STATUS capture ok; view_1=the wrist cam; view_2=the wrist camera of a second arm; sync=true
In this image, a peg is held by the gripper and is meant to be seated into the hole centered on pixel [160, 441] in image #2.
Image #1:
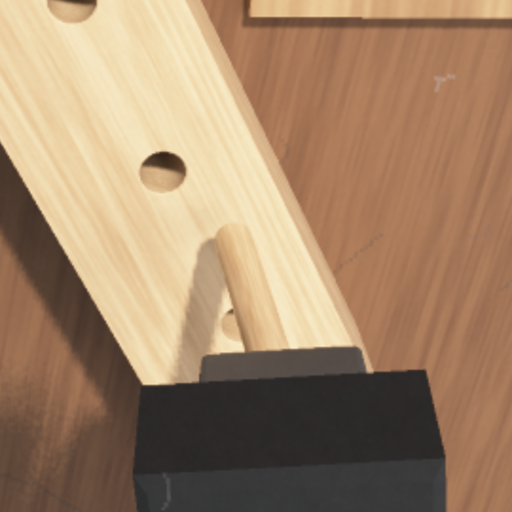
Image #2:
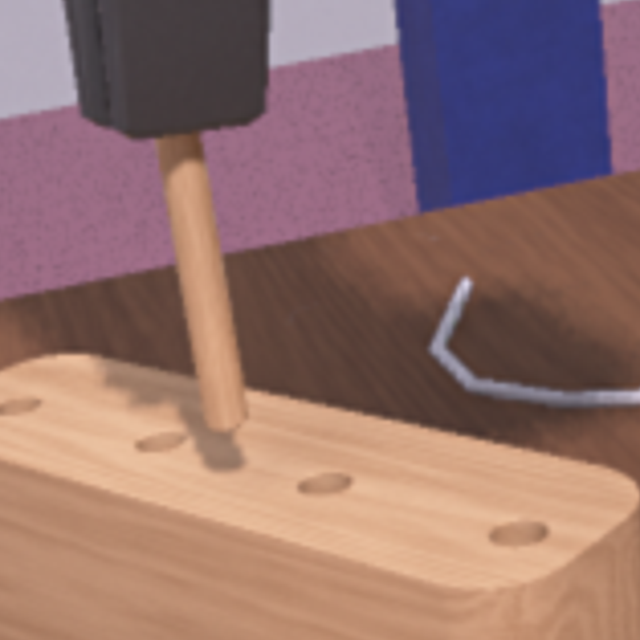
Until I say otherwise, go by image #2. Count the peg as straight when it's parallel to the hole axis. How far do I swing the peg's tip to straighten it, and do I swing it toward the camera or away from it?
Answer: 3°, toward the camera
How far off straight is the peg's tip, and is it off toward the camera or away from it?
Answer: 3°, away from the camera
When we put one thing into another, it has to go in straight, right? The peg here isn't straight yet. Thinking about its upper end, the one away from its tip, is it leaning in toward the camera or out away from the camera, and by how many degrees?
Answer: In toward the camera, 3 degrees.
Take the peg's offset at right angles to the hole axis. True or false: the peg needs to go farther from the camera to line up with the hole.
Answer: True
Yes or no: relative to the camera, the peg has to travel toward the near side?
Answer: No
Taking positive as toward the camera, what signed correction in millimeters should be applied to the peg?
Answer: -17.8 mm
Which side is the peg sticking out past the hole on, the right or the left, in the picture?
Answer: right
